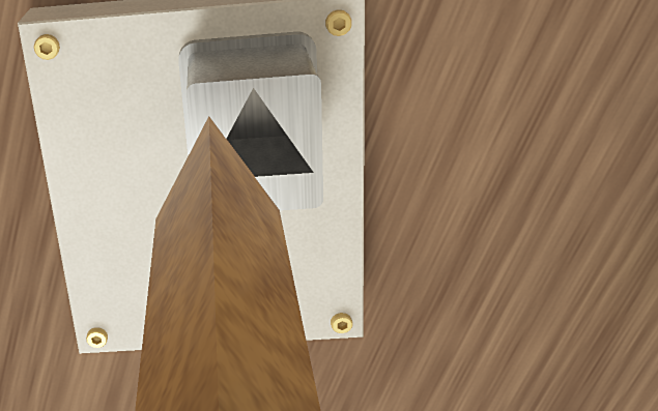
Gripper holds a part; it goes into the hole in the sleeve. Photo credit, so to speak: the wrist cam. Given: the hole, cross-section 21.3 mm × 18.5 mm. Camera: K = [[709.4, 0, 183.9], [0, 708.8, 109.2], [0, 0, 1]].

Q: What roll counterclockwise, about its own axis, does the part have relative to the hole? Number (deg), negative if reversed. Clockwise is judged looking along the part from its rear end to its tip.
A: 0
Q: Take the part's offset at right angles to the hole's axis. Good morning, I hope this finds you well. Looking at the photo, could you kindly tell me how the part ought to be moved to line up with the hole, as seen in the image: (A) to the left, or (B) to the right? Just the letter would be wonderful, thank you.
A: B
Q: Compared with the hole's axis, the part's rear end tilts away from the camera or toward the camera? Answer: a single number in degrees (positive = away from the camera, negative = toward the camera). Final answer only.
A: 0
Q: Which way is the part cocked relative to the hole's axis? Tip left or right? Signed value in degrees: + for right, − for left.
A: 0
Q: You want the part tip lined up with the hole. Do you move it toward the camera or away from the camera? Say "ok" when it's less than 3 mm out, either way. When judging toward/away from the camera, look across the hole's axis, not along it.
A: Away
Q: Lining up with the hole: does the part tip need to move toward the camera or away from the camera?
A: Away
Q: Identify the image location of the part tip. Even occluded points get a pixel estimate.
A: (214, 179)
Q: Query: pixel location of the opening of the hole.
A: (256, 148)
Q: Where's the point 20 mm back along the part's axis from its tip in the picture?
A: (217, 248)
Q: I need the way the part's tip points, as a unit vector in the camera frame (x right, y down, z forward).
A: [0.02, -0.38, 0.92]
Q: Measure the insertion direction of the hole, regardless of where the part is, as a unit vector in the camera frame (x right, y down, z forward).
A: [0.02, -0.38, 0.92]
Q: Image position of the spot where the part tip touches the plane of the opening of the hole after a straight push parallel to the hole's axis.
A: (212, 129)
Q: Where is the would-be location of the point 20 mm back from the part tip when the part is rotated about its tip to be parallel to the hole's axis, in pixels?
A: (217, 248)
